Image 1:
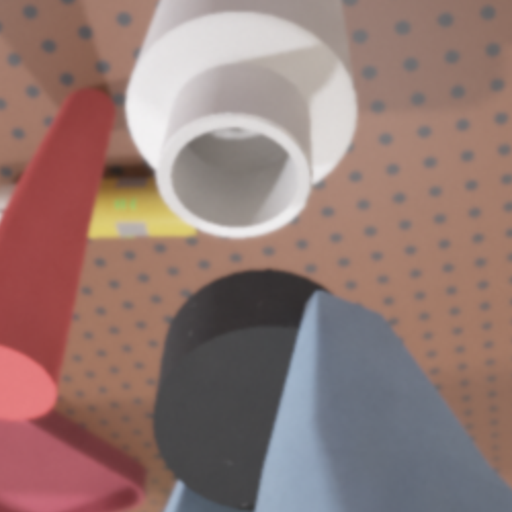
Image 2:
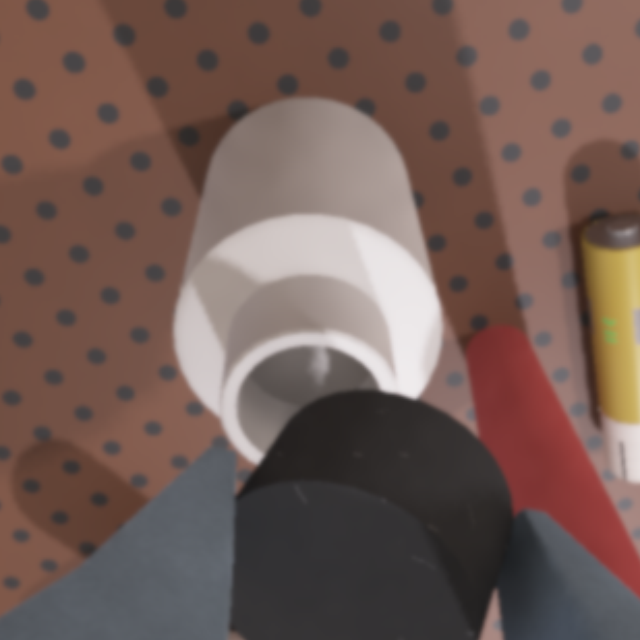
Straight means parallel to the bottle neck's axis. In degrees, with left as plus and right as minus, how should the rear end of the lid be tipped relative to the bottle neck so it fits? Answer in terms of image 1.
+2.5°
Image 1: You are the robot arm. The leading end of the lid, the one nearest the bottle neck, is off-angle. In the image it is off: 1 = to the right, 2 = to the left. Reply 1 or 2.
2
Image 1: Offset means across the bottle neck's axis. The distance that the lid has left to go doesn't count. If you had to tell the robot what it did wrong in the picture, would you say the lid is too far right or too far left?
I'd say it's too far right.
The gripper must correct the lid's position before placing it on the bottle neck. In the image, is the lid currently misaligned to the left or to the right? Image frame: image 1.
To the right
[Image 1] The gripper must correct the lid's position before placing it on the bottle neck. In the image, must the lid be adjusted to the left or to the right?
To the left
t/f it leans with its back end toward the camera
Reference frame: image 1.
true
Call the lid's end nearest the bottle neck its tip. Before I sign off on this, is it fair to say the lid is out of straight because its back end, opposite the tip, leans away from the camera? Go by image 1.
No
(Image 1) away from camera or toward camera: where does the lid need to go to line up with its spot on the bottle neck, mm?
toward camera, 10 mm
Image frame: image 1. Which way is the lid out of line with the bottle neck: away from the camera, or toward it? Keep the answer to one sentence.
It is out of line away from the camera.
